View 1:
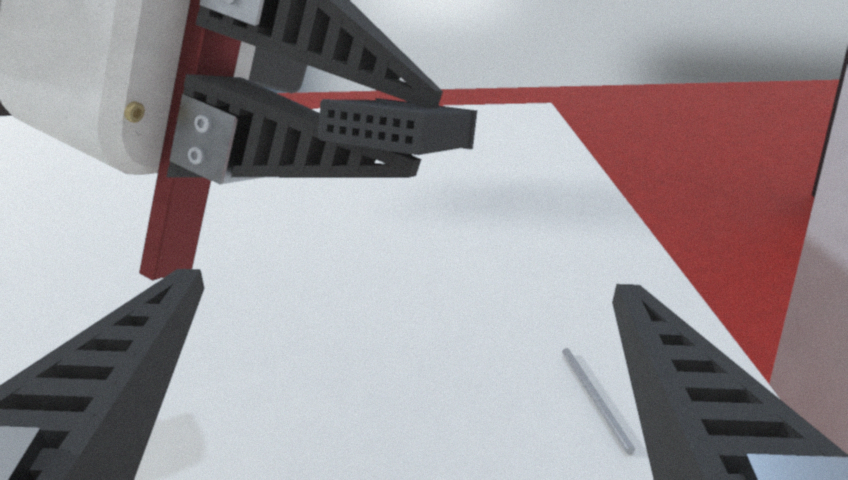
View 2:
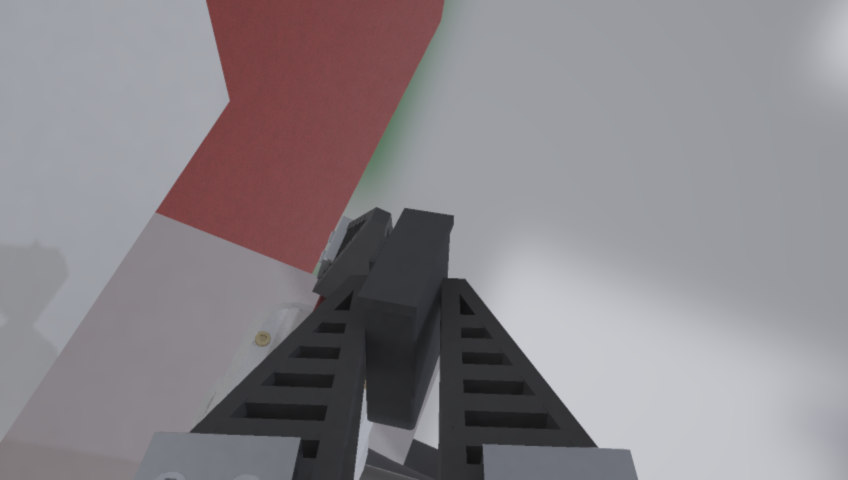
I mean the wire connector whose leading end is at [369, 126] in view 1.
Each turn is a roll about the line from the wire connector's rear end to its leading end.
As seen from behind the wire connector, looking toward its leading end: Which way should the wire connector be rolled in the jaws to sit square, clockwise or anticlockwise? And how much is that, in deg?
13 deg anticlockwise

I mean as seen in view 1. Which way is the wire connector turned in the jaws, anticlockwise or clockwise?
Anticlockwise

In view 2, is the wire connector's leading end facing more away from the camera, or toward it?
Away

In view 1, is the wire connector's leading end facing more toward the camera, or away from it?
Toward
